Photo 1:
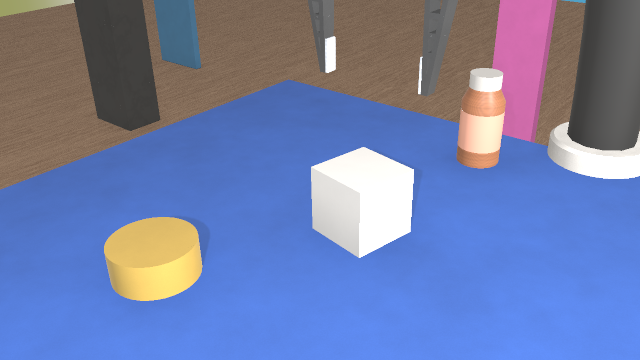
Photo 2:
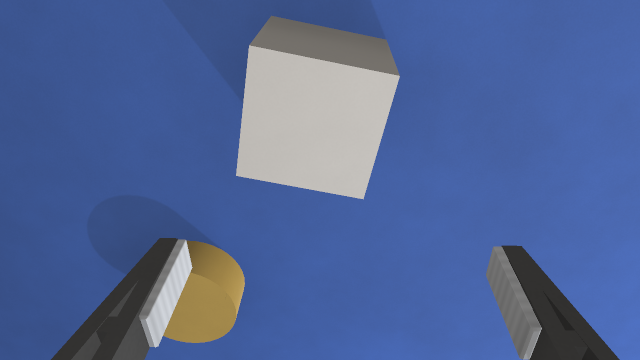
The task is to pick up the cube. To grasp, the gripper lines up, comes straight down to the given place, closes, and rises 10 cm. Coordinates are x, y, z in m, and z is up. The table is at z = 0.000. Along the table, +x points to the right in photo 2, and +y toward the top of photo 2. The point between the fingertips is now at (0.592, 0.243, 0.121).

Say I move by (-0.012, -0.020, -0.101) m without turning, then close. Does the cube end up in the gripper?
Yes

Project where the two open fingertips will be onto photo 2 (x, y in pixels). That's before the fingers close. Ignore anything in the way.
(235, 141) and (389, 143)

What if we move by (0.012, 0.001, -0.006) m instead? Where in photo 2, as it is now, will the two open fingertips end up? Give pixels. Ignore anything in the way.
(244, 236) and (533, 242)

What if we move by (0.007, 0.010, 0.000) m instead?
(212, 220) and (529, 226)

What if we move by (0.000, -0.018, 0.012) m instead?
(186, 342) and (488, 351)
